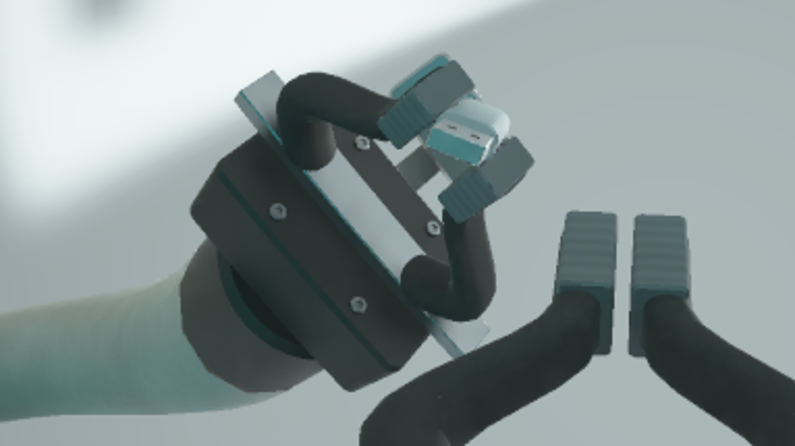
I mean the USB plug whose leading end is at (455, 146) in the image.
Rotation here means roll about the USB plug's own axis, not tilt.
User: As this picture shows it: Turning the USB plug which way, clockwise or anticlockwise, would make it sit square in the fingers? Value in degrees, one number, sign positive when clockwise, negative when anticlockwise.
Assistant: 30
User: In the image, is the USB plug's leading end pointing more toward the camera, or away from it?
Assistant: Toward
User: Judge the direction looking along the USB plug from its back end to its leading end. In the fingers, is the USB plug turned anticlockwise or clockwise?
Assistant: Clockwise
